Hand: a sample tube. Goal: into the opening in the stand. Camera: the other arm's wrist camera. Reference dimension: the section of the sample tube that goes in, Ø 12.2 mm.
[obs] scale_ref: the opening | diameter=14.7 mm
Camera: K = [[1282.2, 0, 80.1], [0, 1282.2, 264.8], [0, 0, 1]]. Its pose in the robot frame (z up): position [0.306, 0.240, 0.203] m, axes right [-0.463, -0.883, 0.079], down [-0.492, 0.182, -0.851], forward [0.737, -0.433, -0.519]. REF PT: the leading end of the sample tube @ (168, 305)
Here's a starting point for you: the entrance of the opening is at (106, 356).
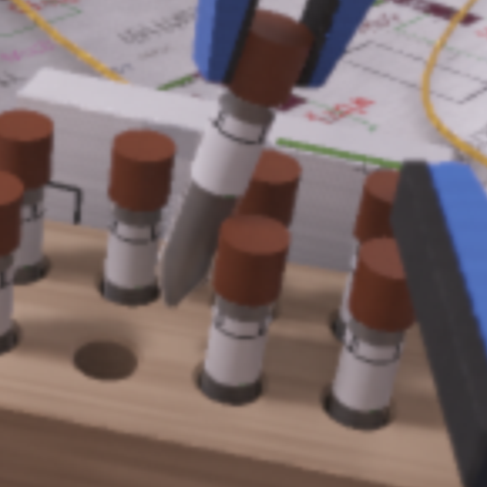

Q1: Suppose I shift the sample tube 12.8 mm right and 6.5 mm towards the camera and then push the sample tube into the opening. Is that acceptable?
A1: No. That move goes the wrong way. Swing the sample tube's back end 11 degrees left, pivoting on its tip. Move the sample tube 12.8 mm left and 6.5 mm towards the camera. Then slide it straight in.
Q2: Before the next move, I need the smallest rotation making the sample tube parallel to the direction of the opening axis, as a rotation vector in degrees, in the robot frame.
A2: [-9, 6, -1]
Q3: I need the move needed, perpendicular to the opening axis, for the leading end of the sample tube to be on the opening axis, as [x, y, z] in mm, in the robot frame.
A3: [1.7, 14.3, -0.6]
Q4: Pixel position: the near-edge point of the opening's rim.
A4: (103, 377)
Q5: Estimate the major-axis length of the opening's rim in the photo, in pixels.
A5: 65 px
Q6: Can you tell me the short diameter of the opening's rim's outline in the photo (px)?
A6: 41 px
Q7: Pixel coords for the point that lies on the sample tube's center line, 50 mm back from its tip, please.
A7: (241, 120)
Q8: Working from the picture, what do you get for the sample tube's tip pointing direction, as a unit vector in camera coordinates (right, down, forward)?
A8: [-0.26, 0.77, 0.58]
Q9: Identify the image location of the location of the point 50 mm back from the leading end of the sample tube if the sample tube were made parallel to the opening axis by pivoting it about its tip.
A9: (194, 110)
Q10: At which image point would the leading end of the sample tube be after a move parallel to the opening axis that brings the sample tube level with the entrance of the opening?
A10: (163, 345)
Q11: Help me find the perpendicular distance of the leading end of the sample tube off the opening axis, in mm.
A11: 14.4 mm
